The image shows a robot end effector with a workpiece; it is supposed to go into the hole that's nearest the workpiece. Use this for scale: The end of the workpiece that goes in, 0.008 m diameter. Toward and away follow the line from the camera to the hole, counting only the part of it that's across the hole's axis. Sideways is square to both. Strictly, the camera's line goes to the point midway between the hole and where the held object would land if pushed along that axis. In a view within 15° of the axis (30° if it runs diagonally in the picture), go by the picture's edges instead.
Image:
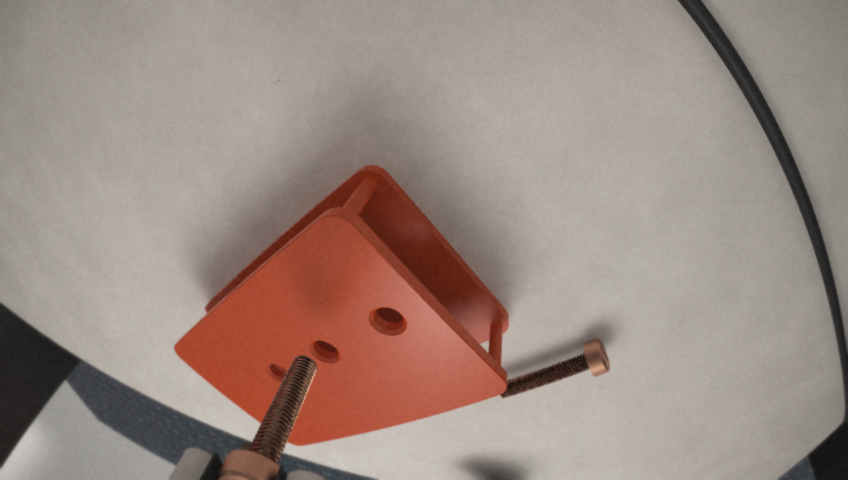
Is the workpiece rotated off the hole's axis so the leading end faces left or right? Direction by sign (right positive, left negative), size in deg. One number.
-1

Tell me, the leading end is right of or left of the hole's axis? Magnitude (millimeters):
3.8 mm left

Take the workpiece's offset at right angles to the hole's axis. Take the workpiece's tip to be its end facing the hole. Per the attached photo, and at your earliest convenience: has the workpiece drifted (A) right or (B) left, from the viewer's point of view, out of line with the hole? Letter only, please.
B

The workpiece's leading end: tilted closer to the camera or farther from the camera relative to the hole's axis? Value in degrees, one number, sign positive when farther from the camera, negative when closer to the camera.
17

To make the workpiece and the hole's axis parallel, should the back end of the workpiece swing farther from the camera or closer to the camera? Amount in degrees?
17° farther

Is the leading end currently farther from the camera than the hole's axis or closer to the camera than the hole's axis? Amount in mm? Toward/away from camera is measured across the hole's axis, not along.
9.9 mm closer

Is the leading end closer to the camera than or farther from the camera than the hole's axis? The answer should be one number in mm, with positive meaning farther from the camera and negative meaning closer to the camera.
-9.9

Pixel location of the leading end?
[305, 364]

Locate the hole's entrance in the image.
[324, 352]

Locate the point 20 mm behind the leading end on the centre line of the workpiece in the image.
[285, 407]

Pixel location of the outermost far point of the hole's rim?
[320, 358]

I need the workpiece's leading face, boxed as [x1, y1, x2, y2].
[293, 354, 317, 374]

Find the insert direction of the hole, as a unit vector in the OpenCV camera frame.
[0.17, -0.53, 0.83]

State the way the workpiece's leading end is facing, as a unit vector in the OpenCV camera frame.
[0.02, -0.31, 0.95]

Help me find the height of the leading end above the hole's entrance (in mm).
14.5

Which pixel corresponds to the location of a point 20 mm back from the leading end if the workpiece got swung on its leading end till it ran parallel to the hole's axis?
[279, 416]

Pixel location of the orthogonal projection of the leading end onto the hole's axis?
[309, 384]

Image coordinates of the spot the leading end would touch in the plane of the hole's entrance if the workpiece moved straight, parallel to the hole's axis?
[321, 332]
